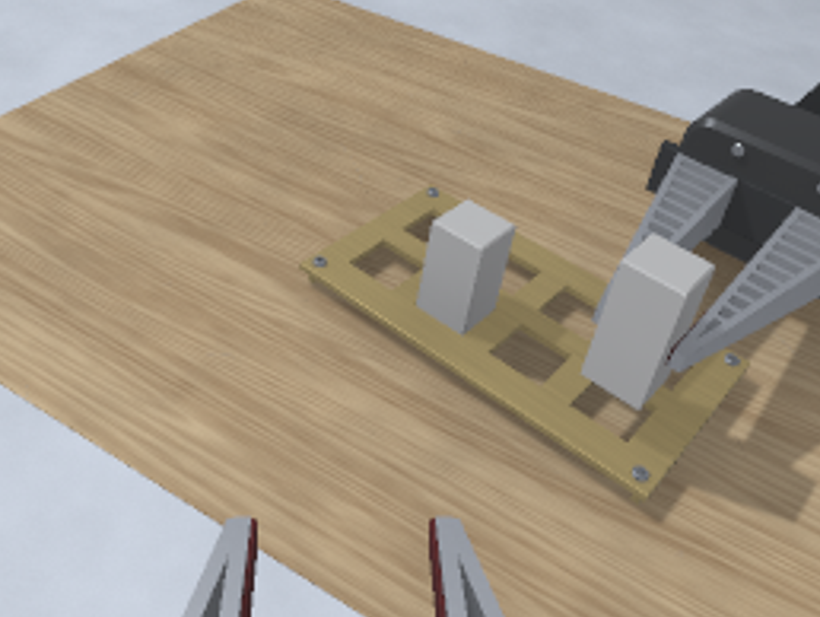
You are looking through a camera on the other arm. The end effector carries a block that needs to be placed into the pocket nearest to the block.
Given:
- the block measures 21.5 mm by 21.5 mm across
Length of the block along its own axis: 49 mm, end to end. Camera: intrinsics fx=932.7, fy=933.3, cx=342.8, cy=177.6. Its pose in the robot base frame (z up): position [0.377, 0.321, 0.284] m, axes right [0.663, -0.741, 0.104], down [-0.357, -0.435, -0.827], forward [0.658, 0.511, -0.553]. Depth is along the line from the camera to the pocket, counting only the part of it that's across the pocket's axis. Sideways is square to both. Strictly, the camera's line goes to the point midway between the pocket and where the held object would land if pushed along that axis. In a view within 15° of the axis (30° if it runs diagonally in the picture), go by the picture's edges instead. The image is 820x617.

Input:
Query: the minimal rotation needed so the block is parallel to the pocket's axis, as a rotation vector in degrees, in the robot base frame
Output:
[0, 0, 0]

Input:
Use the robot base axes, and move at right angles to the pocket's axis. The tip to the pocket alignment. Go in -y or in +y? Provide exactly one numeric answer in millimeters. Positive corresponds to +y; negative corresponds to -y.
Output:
-0.1

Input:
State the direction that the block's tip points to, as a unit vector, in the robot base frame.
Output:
[-0.01, 0.01, -1.00]

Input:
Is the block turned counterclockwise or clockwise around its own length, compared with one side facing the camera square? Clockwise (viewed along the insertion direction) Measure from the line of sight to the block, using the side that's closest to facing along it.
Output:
Clockwise

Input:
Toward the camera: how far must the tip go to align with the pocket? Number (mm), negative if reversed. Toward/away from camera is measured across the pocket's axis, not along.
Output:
-0.2

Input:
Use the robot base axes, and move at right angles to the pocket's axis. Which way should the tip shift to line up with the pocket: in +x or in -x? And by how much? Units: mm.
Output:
+x, 0.2 mm

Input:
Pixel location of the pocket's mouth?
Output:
(613, 406)

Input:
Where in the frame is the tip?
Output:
(623, 377)

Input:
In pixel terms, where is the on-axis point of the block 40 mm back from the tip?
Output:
(660, 285)

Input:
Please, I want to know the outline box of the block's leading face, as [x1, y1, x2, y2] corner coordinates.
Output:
[582, 346, 664, 409]

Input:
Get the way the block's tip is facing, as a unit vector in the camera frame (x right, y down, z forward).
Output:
[-0.11, 0.83, 0.55]

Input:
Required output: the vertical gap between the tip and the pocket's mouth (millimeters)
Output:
14.0 mm

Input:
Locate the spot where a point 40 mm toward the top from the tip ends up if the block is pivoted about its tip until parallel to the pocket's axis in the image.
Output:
(658, 285)

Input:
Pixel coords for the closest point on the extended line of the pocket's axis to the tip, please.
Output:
(624, 376)

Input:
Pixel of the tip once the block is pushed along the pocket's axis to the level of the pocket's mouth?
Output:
(612, 406)
